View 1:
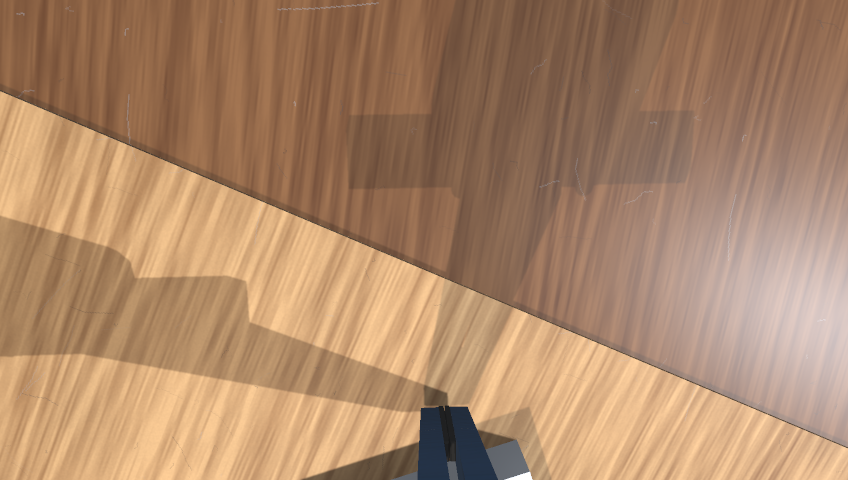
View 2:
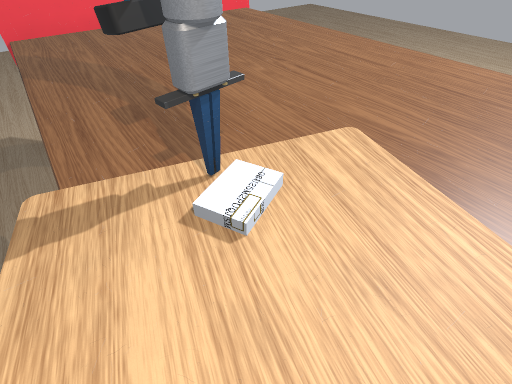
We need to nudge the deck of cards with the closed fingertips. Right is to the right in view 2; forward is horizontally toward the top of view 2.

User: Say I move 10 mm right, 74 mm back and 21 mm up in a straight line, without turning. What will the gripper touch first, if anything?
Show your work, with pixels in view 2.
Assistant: Path of the gripper's tip: (213, 172) to (213, 202)
Height above the table: 4 mm to 26 mm
After 25 mm, a finger hits the deck of cards at (220, 174).
Answer: The deck of cards
